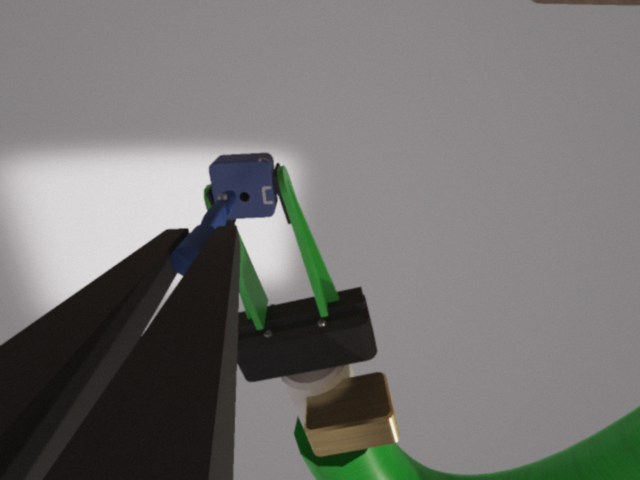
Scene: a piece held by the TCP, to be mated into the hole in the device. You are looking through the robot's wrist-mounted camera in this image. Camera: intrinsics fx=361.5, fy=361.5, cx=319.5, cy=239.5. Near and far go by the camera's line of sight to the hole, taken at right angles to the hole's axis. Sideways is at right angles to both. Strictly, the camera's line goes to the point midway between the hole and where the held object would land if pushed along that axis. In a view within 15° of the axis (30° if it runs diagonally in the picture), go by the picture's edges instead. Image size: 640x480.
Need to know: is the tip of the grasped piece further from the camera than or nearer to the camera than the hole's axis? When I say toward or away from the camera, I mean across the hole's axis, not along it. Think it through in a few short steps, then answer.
Leading end at x=231, y=194, hole at x=244, y=197
Gap along the axis ≈ 8.0 mm
Pushed straight in, it lands at x=234, y=189
Its miss has a component of 1.8 px nearer to the camera
Scale that way ≈ 1.9 px/mm
Offset = 1.8 / 1.9 = 0.9 mm
Answer: Nearer

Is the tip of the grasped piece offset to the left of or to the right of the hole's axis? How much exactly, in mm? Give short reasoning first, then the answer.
Leading end at x=231, y=194, hole at x=244, y=197
Gap along the axis ≈ 8.0 mm
Pushed straight in, it lands at x=234, y=189
Its miss has a component of 12.5 px to the left
Scale that way ≈ 2.11 px/mm
Offset = 12.5 / 2.11 = 5.9 mm
Answer: Left, 5.9 mm
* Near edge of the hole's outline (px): x=247, y=192
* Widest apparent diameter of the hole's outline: 11 px
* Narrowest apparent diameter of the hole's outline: 10 px
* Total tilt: 0°
